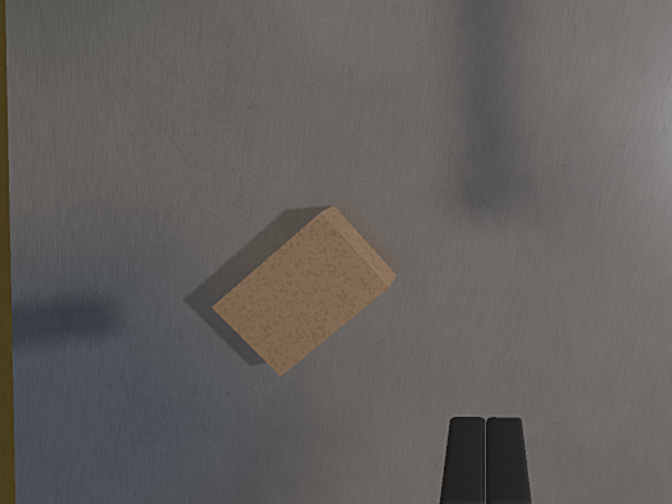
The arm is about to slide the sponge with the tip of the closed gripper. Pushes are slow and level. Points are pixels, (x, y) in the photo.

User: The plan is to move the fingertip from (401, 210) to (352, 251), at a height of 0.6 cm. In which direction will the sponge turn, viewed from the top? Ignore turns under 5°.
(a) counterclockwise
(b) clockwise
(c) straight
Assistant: c
